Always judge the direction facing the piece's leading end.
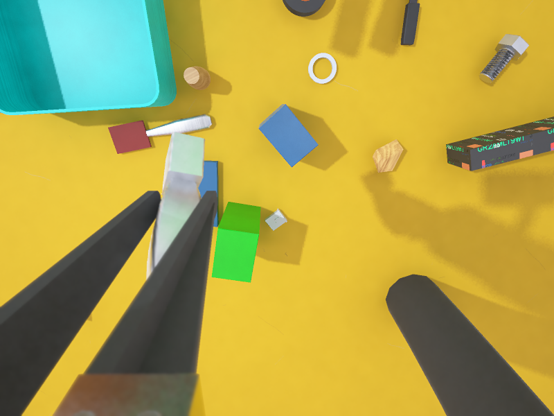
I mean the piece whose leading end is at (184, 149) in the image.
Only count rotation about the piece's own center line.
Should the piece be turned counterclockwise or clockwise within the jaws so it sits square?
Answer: Clockwise
